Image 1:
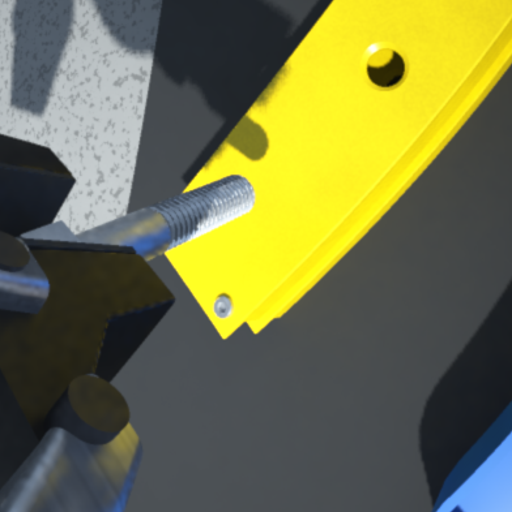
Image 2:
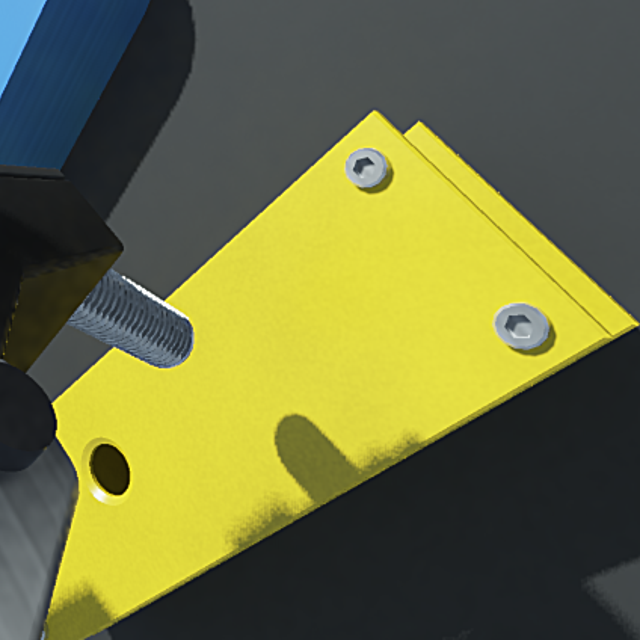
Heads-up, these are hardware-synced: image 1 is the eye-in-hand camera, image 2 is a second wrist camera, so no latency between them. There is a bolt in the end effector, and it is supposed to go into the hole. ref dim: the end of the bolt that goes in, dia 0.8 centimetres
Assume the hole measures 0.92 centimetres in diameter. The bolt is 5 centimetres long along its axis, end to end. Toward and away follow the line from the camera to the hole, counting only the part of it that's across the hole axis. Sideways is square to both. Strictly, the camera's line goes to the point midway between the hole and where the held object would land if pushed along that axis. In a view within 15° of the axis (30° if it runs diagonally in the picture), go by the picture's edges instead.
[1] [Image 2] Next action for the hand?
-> Swing the bolt's rear end 16.9 degrees toward the bottom of the picture and 13.6 degrees further from the camera, pivoting on its tip. Shift the bolt 15.9 mm toward the bottom of the picture and 36.1 mm further from the camera. Then slide it straight in.
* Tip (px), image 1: [238, 193]
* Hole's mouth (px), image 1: [384, 66]
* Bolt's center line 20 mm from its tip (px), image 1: [173, 221]
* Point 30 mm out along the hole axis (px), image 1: [336, 3]
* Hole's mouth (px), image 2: [106, 471]
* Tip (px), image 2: [167, 340]
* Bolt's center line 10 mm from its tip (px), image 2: [130, 319]
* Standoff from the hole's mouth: 21.7 mm
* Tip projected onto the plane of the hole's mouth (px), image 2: [251, 326]
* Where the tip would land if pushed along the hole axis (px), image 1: [285, 207]
